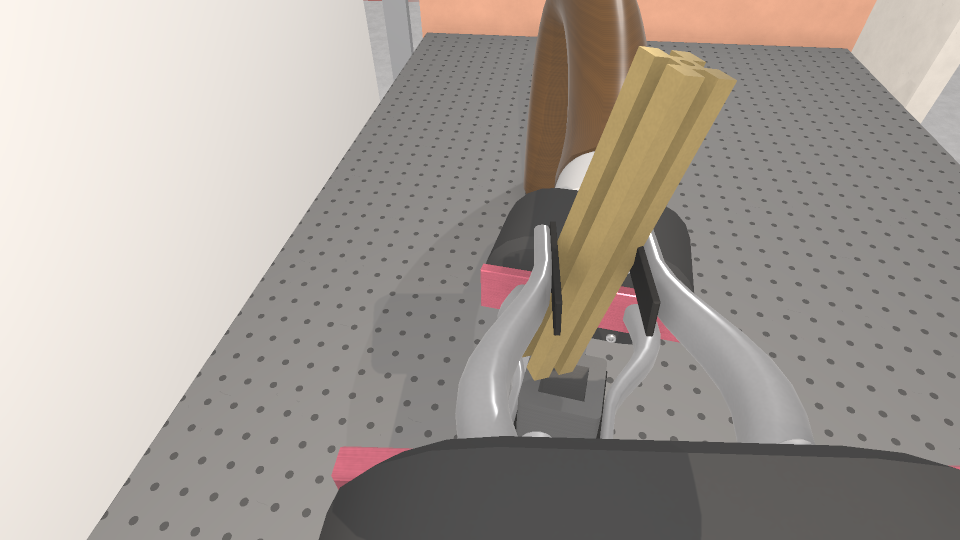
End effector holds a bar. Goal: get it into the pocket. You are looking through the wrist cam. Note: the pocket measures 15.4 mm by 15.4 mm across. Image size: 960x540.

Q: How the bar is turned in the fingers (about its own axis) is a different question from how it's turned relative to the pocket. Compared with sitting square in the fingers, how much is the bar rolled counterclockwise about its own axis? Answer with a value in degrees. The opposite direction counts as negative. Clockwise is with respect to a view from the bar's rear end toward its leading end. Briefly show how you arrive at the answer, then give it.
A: Across its leading end, its midline runs from (532, 341) to (553, 376)
Square in the fingers, that would run from (542, 341) to (543, 376)
So it's rolled about 28° counterclockwise
Final answer: 28
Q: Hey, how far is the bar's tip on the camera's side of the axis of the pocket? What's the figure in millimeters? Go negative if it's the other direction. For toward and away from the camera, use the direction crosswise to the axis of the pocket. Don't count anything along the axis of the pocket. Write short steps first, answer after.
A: Leading end at (542, 358), pocket at (564, 379)
Gap along the axis ≈ 8.2 mm
Pushed straight in, it lands at (541, 374)
Its miss has a component of 0.9 px away from the camera
Scale that way ≈ 2.21 px/mm
Offset = 0.9 / 2.21 = 0.4 mm
Final answer: -0.4
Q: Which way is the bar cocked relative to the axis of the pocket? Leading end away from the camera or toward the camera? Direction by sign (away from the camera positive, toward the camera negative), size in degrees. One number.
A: 1
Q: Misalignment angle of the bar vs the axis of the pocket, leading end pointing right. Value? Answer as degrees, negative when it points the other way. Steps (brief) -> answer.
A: Leading end at (542, 358)
50 mm back along its center line: (599, 243)
If it were straight, that would be at (555, 231)
The difference has a component of 44.7 px right
At about 3.72 px/mm, that's 44.7 / 3.72 = 12.0 mm
Its rear end leans asin(12.0 / 50) = 14° that way, so its leading end points left
Final answer: -14
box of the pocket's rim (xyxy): [537, 358, 589, 401]
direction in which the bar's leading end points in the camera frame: [-0.22, 0.74, 0.64]
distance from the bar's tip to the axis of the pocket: 7.9 mm
